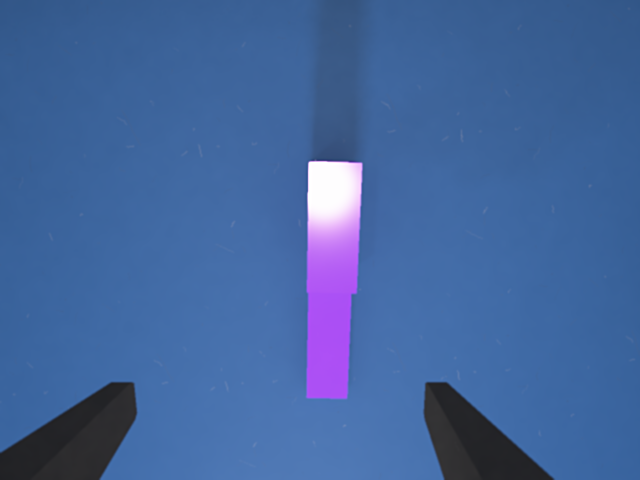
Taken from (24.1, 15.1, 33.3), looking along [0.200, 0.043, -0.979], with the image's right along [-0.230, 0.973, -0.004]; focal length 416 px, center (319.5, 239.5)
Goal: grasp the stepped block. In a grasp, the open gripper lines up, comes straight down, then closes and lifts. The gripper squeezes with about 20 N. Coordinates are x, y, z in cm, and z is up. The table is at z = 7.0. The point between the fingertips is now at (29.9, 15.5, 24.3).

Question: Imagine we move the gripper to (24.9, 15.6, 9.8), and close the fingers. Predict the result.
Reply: It's held firmly, and lifts cleanly.

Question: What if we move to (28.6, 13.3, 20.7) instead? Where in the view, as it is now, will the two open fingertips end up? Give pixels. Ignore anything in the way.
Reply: (124, 281) and (342, 281)

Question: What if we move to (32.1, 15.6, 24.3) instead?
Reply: (130, 476) and (407, 476)

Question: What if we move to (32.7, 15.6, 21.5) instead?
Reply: (167, 424) and (384, 425)

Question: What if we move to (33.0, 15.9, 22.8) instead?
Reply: (159, 465) and (396, 466)
